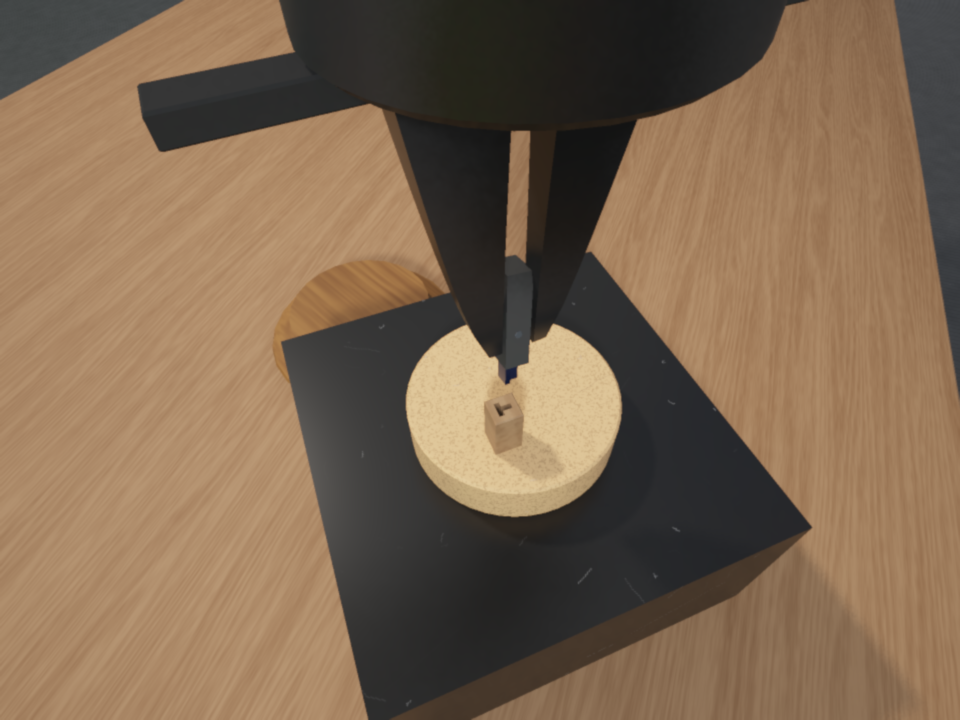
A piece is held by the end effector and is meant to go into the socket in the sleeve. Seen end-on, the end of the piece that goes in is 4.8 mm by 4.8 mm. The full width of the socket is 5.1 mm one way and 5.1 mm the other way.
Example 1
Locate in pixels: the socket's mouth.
(503, 407)

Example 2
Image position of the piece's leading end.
(508, 378)

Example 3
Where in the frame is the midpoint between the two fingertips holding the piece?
(512, 341)

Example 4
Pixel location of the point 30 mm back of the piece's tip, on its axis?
(511, 288)

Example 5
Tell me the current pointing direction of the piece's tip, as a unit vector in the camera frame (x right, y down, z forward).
[0.01, 0.81, 0.59]

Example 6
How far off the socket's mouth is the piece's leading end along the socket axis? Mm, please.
15 mm

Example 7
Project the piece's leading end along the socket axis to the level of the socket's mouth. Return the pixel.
(507, 406)

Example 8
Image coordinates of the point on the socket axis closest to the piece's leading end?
(504, 379)

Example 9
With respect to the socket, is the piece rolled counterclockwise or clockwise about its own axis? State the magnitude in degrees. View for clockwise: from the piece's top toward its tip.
counterclockwise, 3°

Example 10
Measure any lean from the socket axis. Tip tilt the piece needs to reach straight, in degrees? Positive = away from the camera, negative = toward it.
+15°

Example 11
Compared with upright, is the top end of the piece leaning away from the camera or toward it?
away
